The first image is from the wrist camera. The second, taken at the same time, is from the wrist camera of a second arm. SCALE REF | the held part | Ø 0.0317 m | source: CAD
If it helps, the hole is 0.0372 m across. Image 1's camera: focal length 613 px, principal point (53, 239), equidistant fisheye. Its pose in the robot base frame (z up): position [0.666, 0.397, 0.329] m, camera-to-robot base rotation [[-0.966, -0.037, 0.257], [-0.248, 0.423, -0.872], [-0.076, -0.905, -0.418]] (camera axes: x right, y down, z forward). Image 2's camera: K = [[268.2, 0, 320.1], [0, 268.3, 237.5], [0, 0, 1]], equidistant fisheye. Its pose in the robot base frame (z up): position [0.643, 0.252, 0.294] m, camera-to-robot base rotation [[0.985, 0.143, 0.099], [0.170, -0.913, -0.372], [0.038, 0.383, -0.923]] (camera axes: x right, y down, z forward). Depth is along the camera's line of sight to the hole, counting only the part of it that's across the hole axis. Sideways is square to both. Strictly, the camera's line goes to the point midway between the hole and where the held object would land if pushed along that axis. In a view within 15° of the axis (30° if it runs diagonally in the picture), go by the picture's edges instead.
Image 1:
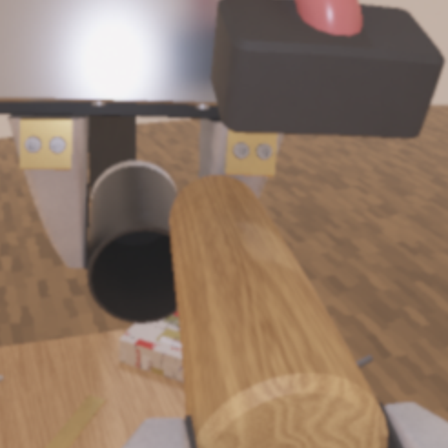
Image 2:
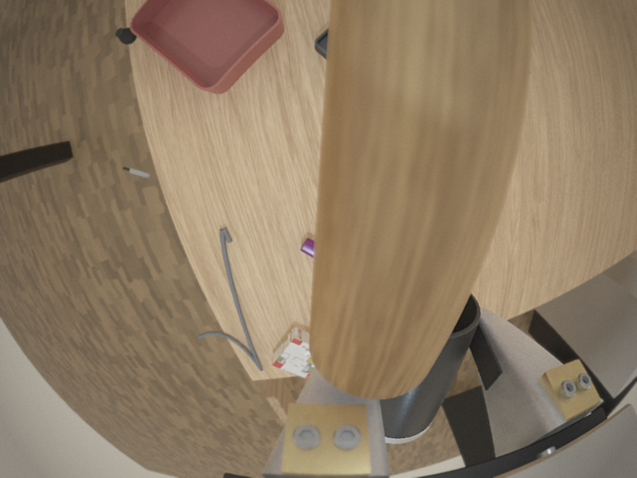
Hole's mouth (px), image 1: (143, 277)
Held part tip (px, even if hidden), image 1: (215, 219)
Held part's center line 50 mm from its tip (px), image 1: (234, 275)
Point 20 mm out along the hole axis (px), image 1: (146, 307)
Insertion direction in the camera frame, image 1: [0.07, -0.44, 0.90]
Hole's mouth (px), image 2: (427, 299)
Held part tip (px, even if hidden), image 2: (370, 349)
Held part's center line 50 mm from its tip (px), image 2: (418, 143)
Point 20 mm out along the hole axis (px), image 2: (437, 247)
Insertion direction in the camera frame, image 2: [0.00, 0.93, 0.37]
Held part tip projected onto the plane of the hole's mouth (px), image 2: (369, 354)
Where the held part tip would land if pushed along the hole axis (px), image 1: (214, 216)
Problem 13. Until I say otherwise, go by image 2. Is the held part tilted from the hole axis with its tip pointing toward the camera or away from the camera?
Away
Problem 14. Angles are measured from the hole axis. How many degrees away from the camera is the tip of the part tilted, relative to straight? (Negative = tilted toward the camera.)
5.1°
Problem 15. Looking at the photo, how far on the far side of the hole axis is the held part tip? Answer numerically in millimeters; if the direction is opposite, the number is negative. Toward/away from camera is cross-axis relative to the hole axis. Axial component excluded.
-31
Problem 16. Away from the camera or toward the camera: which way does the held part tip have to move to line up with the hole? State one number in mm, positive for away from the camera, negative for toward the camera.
31
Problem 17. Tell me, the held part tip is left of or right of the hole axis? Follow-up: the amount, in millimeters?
Left, 13 mm
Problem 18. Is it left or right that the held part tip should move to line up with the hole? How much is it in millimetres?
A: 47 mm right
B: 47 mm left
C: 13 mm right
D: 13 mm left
C
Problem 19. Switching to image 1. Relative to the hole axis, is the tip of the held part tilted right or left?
Right
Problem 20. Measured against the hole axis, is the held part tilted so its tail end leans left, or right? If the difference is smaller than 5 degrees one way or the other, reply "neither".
neither
